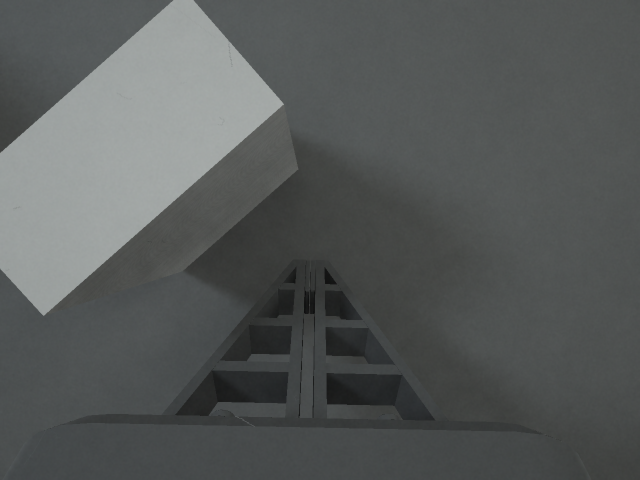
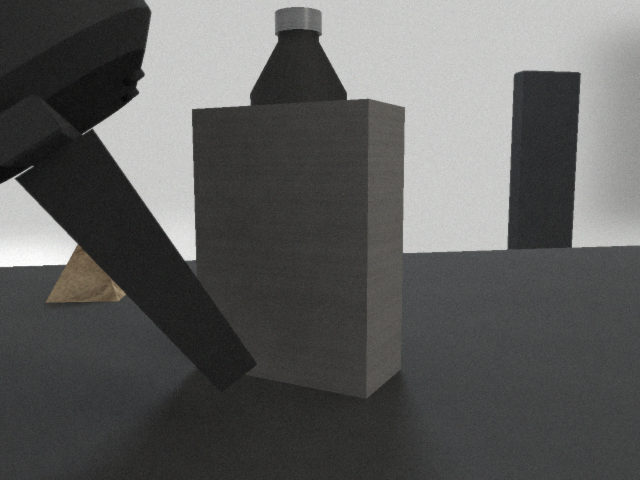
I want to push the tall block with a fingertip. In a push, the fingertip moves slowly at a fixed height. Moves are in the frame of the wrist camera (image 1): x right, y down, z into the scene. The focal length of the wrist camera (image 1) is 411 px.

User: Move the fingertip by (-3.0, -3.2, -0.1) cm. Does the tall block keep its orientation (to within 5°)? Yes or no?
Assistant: No

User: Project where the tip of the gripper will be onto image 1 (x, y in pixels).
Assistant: (230, 186)
